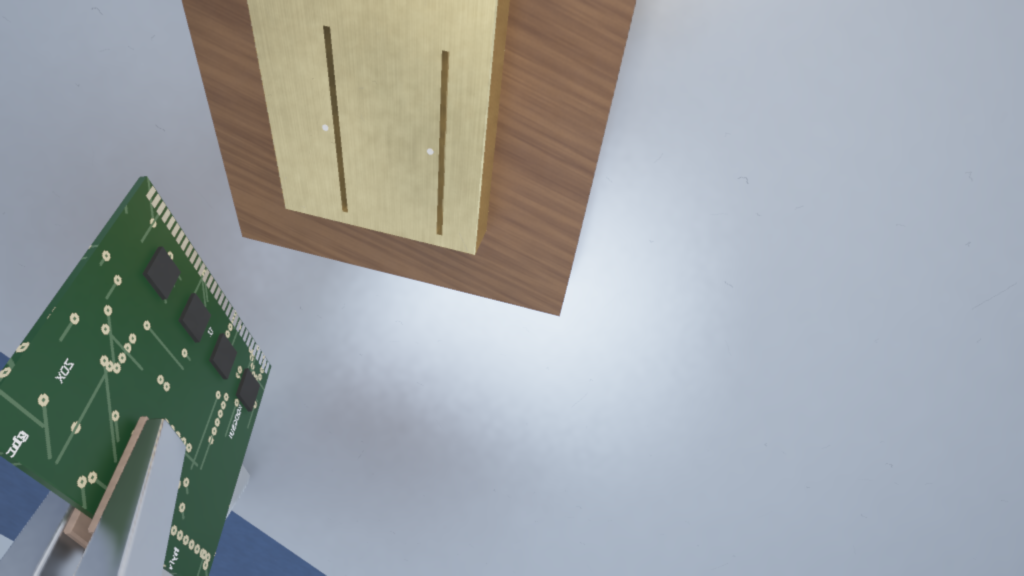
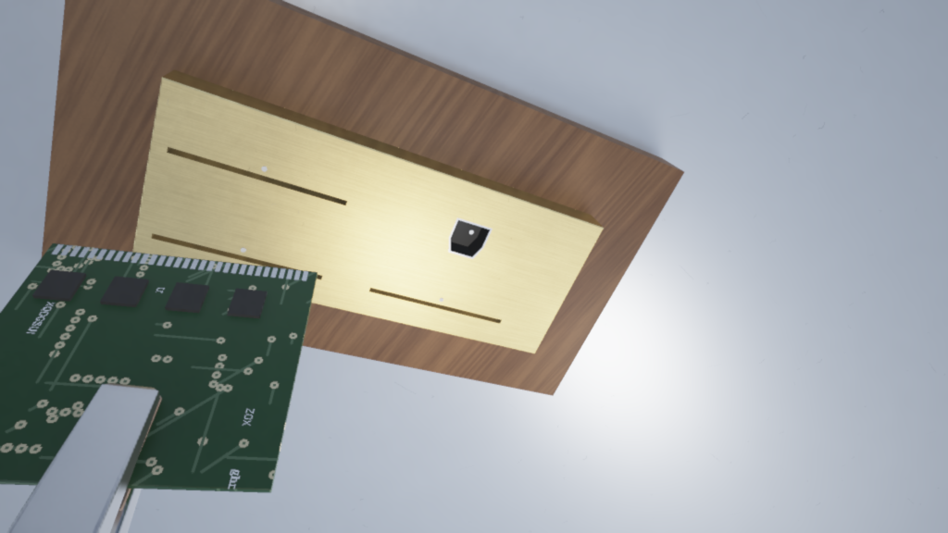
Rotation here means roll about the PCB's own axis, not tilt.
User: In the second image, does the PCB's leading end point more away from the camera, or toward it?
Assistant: Away
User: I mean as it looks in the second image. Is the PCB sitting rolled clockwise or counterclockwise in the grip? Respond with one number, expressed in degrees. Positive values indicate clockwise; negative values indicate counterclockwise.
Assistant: -5
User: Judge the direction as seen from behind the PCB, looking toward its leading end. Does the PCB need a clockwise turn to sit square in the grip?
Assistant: Yes
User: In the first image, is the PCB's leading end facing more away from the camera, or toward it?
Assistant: Away
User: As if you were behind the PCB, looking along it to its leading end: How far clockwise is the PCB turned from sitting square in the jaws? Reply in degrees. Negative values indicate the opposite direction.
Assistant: -5
